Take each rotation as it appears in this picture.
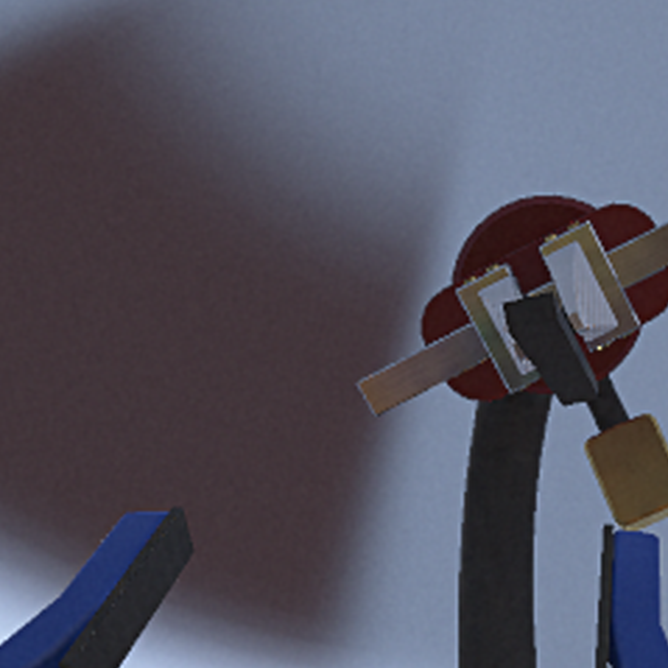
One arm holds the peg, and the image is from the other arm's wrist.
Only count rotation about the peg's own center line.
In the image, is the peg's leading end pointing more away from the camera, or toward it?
toward

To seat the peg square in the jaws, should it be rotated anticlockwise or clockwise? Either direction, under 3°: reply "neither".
anticlockwise

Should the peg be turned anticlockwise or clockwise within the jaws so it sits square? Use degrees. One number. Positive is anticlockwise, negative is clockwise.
14
